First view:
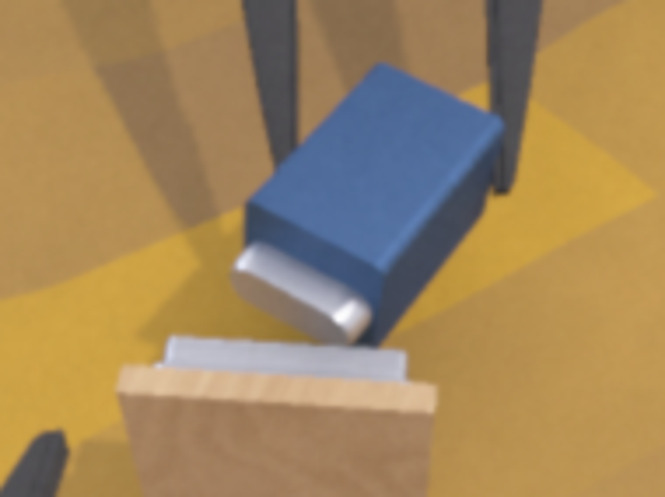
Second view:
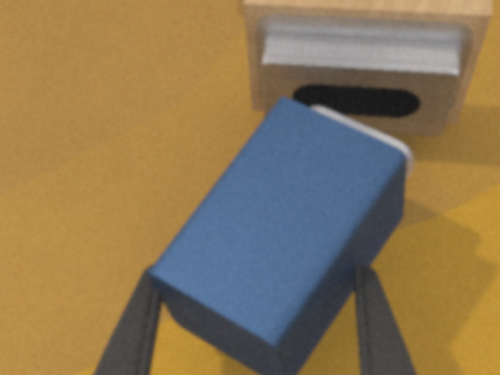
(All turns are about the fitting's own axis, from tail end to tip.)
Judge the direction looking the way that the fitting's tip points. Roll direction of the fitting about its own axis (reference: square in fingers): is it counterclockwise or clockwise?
Counterclockwise

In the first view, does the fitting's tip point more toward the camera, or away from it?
Toward

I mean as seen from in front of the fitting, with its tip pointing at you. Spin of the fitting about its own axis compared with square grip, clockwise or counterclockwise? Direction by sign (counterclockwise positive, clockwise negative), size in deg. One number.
-6

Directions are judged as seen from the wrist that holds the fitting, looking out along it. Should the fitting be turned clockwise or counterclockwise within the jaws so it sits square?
Clockwise

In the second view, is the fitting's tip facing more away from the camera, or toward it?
Away
